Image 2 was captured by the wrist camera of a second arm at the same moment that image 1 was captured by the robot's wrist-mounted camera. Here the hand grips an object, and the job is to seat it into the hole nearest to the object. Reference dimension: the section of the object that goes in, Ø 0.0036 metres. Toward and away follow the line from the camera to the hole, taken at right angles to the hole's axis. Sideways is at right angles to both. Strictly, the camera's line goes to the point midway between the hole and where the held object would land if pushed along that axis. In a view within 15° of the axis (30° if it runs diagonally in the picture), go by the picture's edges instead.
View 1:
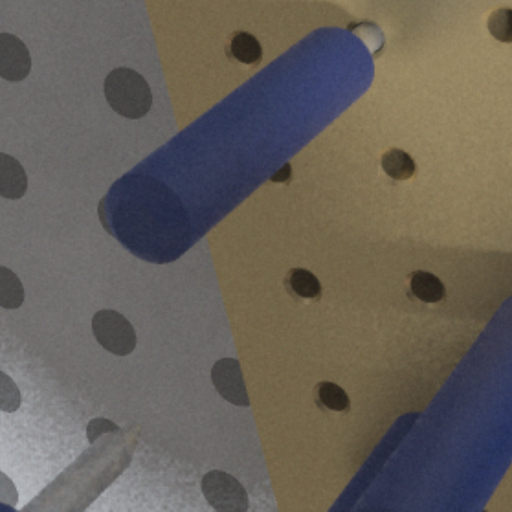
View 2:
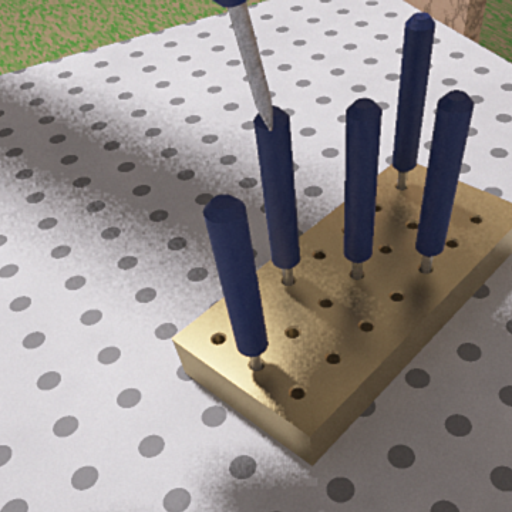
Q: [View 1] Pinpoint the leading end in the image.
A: (139, 427)
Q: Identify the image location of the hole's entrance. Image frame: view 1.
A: (395, 166)
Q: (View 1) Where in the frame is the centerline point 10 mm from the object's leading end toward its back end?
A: (90, 473)
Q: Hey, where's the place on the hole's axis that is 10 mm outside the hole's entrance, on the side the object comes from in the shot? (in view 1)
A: (363, 199)
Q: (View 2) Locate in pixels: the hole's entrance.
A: (292, 332)
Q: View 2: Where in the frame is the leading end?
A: (271, 130)
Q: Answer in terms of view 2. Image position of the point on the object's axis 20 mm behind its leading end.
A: (241, 21)
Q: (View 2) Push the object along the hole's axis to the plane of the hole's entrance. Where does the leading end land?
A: (292, 332)
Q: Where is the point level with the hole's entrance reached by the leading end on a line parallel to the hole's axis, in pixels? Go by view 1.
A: (396, 166)
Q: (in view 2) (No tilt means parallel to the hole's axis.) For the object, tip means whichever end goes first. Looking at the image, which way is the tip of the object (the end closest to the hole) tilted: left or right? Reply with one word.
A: right
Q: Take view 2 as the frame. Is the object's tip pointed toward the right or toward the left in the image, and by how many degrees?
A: Toward the right, 9°
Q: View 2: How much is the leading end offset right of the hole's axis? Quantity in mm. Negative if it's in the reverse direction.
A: 0.0
